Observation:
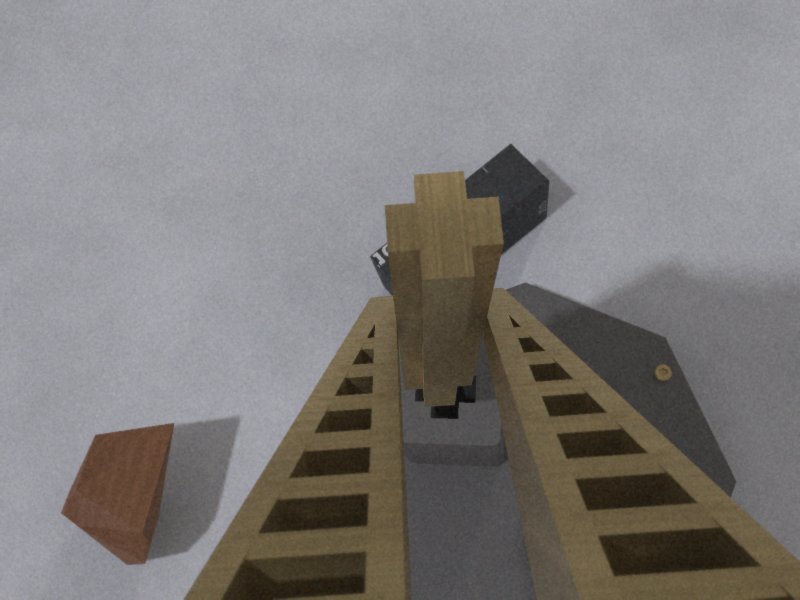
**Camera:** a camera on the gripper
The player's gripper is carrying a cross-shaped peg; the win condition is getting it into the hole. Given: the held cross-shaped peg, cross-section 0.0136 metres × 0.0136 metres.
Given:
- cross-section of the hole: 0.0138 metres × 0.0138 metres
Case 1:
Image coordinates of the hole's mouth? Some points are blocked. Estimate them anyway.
(445, 388)

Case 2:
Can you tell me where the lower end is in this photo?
(436, 373)

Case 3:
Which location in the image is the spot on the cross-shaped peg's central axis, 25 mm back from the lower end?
(438, 339)

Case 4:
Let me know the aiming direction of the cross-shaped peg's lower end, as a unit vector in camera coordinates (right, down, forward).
[0.04, 0.32, 0.95]

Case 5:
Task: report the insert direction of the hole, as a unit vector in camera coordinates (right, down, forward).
[0.14, 0.32, 0.94]

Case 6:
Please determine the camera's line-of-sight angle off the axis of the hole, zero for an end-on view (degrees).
13.5

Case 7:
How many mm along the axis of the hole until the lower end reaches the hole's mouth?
Hard to tell when looking along the axis: probably 5 to 25 mm. A look from the side would settle it.

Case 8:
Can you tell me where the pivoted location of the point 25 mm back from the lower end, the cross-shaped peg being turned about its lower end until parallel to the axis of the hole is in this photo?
(423, 339)

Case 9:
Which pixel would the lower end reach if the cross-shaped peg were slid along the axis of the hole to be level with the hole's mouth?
(445, 394)

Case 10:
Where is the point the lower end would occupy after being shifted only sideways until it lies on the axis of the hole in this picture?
(437, 366)

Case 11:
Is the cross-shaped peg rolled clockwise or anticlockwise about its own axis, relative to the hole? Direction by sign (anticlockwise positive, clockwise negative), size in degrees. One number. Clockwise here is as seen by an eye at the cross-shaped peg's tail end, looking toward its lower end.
7.0

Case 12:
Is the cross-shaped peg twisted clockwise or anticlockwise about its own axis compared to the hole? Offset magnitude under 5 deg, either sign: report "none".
Anticlockwise

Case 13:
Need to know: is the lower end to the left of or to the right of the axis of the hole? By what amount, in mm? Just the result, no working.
0.1 mm left

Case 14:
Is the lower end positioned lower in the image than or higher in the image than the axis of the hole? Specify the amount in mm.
1.4 mm lower

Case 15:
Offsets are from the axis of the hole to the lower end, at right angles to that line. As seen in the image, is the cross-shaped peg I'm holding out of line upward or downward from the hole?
downward

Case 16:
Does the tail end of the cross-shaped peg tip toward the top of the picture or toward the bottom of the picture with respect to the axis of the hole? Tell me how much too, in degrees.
0.3 deg down

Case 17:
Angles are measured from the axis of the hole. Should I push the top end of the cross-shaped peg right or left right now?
Left

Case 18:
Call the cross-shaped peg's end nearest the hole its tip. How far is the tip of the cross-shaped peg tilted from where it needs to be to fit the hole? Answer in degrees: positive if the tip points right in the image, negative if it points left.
-6.0°
